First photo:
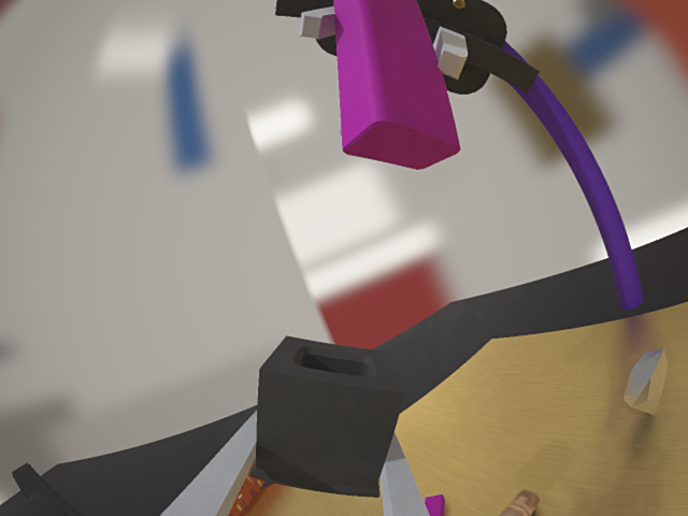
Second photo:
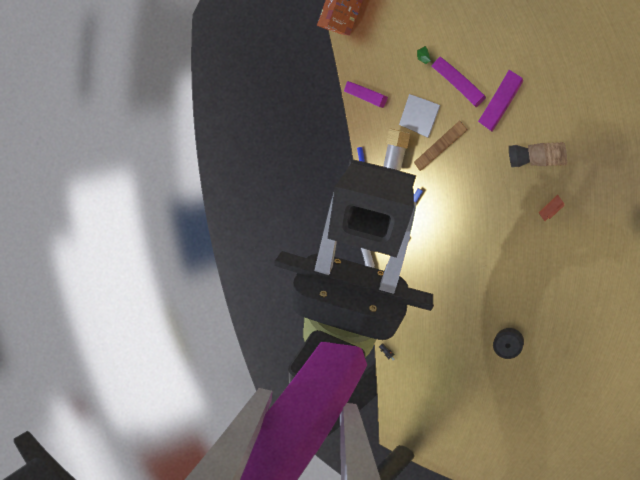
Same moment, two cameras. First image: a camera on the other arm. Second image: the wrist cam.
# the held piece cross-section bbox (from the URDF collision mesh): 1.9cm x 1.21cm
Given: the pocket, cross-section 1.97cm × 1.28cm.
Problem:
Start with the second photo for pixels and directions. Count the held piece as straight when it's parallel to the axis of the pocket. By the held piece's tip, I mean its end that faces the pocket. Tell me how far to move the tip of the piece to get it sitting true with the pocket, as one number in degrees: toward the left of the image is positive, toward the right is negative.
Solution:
11.8°
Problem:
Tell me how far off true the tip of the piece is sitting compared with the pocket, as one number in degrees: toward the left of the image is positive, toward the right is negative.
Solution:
-11.8°
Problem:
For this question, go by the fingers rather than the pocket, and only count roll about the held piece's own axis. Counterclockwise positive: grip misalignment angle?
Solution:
+27.7°
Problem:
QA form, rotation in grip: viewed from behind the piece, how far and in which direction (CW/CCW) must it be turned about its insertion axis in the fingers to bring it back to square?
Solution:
27.7° CW
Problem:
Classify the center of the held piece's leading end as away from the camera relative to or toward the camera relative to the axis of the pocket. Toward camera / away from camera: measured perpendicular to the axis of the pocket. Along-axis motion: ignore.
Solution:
Away
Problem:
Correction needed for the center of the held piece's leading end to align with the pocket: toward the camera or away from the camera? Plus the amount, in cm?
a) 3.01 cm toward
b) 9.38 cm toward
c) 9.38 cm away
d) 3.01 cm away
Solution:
a
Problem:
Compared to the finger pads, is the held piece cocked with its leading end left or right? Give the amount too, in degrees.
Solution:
22.1° right
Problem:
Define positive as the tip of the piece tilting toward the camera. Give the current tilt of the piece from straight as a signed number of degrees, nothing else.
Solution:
-4.7
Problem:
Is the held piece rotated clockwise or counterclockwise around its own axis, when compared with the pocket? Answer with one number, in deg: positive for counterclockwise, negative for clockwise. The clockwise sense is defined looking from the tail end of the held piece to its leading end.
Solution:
29.6
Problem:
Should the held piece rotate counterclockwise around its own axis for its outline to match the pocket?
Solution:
No
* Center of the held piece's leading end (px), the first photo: (404, 150)
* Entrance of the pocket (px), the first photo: (335, 360)
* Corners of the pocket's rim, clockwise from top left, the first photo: (305, 347), (368, 357), (370, 374), (297, 363)
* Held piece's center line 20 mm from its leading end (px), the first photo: (390, 66)
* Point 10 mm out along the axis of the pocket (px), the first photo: (340, 328)
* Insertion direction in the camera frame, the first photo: [-0.15, 0.99, 0.02]
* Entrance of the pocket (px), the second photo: (367, 223)
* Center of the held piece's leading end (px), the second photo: (343, 353)
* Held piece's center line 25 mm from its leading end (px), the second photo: (311, 402)
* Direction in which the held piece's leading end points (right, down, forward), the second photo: [0.49, -0.42, 0.77]
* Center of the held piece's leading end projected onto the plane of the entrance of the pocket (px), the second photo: (366, 274)
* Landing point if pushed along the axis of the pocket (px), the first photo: (358, 423)
